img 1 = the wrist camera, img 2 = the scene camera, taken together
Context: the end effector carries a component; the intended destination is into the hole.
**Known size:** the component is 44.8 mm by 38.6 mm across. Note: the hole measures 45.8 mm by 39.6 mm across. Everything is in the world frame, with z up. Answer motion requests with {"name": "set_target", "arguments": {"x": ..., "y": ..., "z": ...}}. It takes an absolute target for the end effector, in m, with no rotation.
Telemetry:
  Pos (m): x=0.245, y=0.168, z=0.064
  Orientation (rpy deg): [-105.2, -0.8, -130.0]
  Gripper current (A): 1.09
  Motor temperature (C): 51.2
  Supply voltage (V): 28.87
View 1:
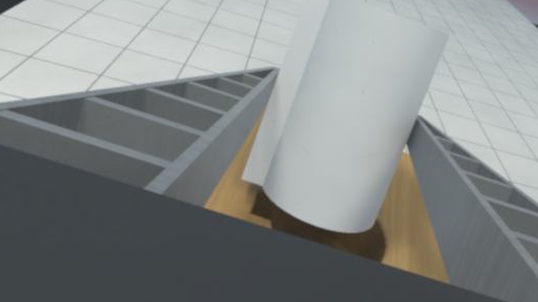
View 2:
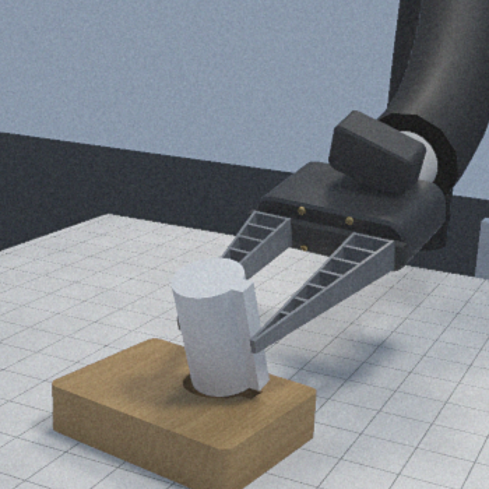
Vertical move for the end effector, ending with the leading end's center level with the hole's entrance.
{"name": "set_target", "arguments": {"x": 0.245, "y": 0.168, "z": 0.056}}
